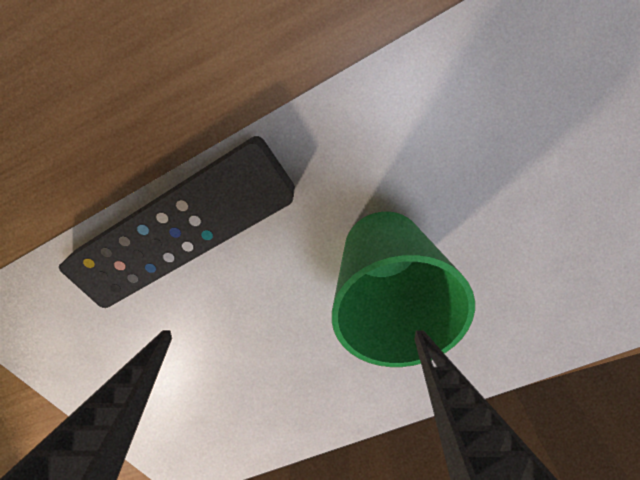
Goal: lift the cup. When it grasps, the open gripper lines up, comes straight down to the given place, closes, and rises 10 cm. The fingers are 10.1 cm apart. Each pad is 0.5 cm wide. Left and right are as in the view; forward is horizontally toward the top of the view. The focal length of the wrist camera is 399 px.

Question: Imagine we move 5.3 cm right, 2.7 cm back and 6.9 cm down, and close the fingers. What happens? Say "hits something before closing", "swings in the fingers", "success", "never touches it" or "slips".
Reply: success
